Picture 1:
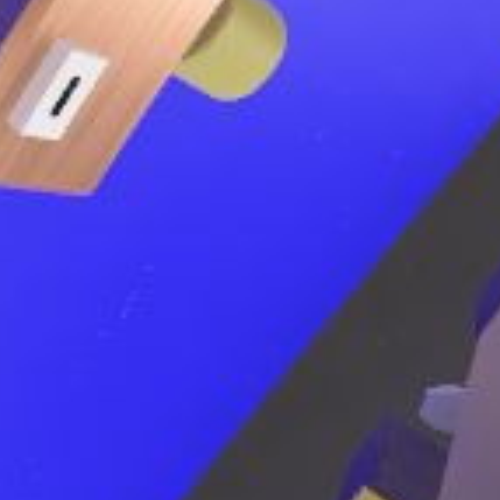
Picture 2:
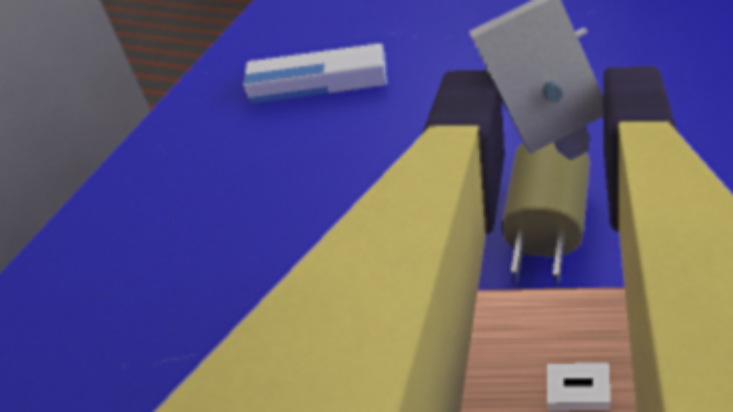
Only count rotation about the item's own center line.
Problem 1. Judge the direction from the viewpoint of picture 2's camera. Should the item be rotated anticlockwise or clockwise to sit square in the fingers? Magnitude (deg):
clockwise, 15°
